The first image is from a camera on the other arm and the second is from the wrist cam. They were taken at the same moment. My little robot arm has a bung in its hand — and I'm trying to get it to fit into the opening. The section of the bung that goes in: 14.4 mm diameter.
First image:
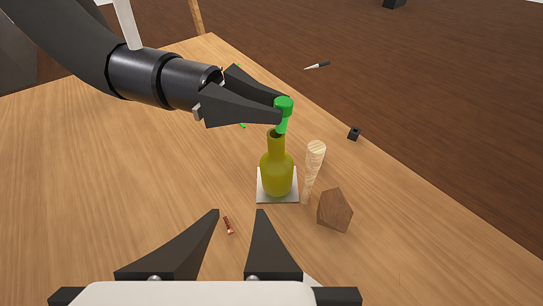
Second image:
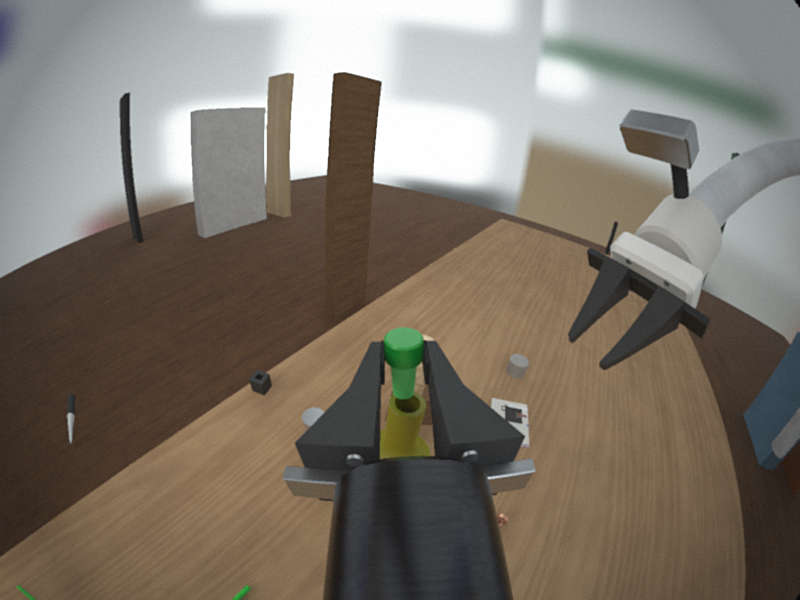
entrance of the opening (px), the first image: (275, 133)
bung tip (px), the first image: (280, 130)
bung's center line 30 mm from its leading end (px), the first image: (283, 108)
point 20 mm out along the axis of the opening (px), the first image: (275, 120)
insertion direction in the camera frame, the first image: [0.03, 0.62, 0.78]
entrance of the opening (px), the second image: (407, 403)
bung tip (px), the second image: (403, 391)
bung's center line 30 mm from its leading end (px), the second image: (403, 350)
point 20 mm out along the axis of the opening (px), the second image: (412, 379)
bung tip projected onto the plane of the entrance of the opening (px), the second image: (402, 396)
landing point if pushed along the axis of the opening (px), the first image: (280, 132)
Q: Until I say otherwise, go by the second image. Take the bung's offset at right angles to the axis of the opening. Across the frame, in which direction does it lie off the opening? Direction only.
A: left
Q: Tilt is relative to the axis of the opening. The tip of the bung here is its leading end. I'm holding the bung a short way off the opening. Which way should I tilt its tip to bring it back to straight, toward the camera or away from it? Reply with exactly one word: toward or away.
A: away
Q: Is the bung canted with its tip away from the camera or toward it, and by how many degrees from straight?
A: Tip toward the camera, 2°
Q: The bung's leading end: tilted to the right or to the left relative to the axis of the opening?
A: right
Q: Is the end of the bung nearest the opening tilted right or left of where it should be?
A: right
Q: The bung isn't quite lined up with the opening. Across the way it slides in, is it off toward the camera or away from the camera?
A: away
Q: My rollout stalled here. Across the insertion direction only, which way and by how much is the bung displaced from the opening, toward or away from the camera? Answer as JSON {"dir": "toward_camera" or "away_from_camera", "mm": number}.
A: {"dir": "away_from_camera", "mm": 5}
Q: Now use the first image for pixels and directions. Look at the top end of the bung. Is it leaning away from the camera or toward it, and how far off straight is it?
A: Away from the camera, 5 degrees
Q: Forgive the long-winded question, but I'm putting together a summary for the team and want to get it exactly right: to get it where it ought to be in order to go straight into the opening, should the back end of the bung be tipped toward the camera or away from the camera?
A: Toward
